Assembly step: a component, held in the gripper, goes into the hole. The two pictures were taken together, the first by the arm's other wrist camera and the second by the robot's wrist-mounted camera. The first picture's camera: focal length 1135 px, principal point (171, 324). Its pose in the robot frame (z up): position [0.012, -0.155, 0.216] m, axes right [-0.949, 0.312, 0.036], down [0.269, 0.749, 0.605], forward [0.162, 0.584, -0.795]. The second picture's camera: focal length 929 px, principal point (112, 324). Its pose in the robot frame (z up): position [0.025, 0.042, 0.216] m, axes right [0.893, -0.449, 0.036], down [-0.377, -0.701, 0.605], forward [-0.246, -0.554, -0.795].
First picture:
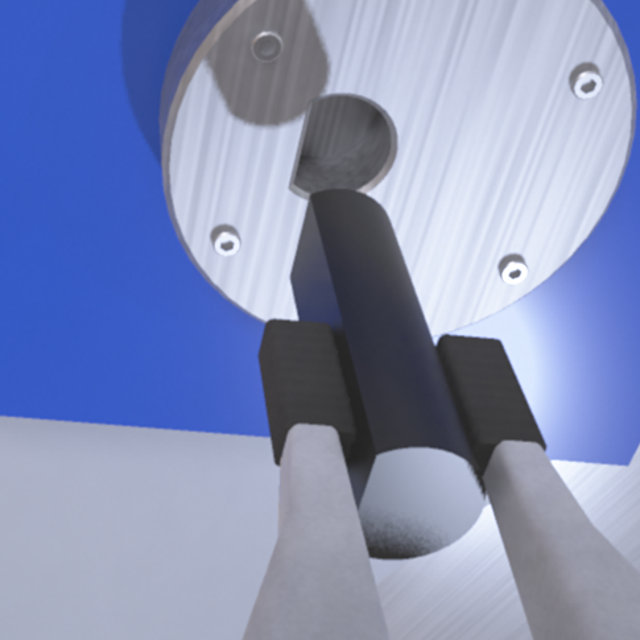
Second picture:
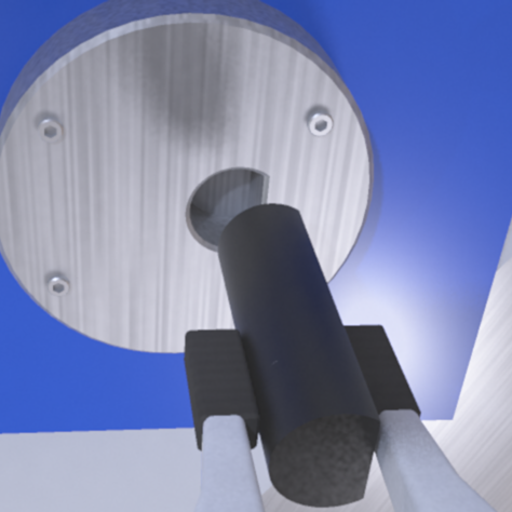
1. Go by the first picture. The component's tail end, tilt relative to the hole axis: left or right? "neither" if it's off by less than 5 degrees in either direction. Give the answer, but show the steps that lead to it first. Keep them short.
Leading end at (332, 240)
50 mm back along its center line: (396, 473)
If it were straight, that would be at (396, 473)
The difference has a component of 0.0 px right
At about 8.64 px/mm, that's 0.0 / 8.64 = 0.0 mm
Its tail end leans asin(0.0 / 50) = 0° that way
Answer: neither

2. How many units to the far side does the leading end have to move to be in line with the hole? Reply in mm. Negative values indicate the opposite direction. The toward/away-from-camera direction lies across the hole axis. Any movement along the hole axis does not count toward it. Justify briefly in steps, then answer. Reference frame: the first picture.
The first picture: leading end at (332, 240), hole at (335, 150)
The second picture: leading end at (266, 246), hole at (235, 211)
Let g be the gap along the axis, d the offset away from the first picture's camera, and s the offset to the right in the first picture
s ≈ -4.4 mm
In the first picture it looks 12.8 mm out along the axis: 0.5 g + 0.86 d + 0.02 s = 12.8
In the second picture it looks 7.7 mm out along the axis: 0.53 g - 0.84 d + 0.14 s = 7.7
Solving: g = 20.5 mm, d = 3.1 mm
Answer: -3.1
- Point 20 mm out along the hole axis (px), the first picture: (355, 214)
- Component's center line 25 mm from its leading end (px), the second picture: (292, 328)
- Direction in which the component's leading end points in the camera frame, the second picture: [-0.04, -0.61, 0.80]
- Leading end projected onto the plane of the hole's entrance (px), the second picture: (249, 191)
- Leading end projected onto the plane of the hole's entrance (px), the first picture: (314, 173)

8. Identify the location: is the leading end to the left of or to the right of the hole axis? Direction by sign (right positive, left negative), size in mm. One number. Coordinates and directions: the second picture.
3.9

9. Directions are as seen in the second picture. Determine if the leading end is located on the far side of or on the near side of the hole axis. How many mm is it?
3.6 mm to the near side
